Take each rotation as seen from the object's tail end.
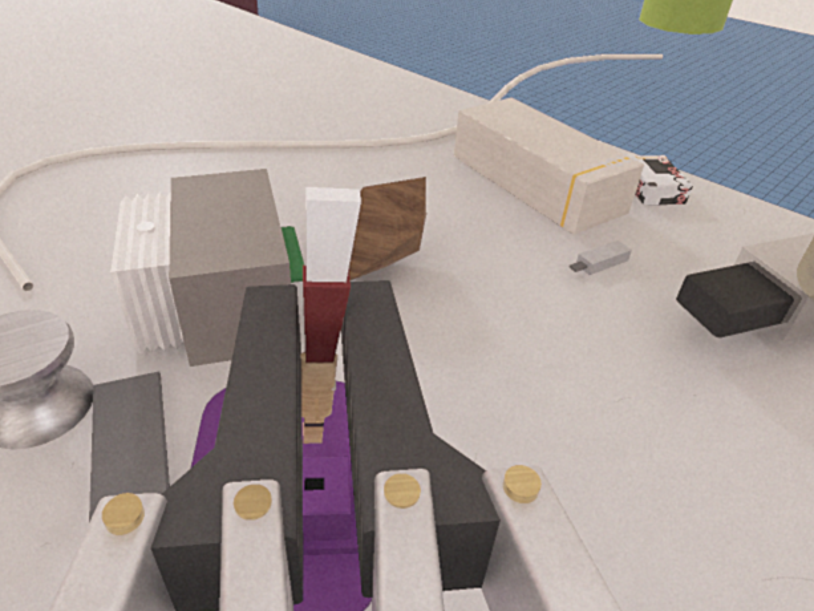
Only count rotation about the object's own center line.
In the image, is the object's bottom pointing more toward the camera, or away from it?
Away
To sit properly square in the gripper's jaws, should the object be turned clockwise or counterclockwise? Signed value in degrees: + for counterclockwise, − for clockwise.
0.3
